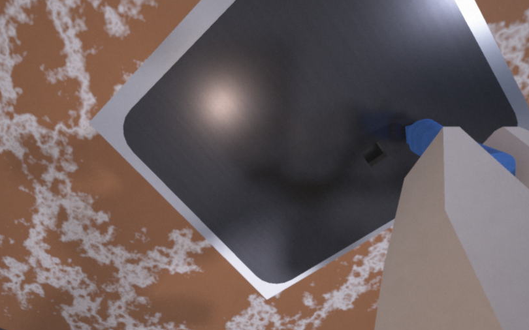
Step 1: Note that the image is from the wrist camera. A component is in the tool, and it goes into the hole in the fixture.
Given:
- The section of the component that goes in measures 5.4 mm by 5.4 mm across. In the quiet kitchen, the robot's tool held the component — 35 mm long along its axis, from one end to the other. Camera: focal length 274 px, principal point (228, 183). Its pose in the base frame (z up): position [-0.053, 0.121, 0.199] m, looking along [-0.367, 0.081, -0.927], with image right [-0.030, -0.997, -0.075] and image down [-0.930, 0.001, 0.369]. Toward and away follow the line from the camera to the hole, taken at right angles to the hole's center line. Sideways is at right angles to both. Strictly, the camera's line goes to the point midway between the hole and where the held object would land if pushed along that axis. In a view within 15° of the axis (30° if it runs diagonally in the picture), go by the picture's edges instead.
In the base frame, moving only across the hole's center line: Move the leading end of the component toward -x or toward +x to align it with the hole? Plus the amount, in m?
0.0075 m -x
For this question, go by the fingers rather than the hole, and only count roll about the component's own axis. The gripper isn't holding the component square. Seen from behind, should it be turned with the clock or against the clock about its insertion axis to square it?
It should be turned with the clock.
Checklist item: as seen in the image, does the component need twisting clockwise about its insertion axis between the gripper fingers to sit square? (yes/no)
Yes
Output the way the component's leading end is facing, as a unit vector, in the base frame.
[0.06, -0.11, -0.99]
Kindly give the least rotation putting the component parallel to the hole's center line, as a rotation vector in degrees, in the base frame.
[6, 3, 0]
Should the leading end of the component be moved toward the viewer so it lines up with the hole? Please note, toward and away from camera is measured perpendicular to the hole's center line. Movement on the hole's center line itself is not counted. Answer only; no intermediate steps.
yes
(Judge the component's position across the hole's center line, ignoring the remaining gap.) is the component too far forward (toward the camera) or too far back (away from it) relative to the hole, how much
too far back, 6.0 mm
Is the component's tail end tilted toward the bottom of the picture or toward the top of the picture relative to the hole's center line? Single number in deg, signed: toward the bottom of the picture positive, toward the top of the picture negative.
6
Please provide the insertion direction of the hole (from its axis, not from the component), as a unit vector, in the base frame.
[0.00, 0.00, -1.00]
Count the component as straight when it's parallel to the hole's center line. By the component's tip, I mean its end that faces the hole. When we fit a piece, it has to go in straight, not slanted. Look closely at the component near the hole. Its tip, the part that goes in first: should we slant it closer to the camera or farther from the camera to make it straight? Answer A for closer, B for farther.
A
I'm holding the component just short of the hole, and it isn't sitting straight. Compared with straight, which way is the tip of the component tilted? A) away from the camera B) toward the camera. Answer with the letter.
A
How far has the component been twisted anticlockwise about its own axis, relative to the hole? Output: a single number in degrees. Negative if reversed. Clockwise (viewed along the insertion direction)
-23
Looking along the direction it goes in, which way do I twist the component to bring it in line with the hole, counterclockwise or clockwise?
Twist it 23° counterclockwise.
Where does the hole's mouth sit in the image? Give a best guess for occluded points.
(374, 154)
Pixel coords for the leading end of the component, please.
(415, 132)
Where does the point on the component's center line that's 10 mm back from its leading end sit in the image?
(430, 141)
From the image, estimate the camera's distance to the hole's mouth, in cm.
10.1 cm
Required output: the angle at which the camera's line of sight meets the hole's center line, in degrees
28
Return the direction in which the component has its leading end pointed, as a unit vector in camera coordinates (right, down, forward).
[0.18, -0.42, 0.89]
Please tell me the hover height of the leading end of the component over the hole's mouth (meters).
0.0018
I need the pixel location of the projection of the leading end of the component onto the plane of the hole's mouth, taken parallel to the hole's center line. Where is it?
(412, 131)
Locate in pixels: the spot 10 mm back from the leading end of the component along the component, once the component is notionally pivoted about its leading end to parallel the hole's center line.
(435, 139)
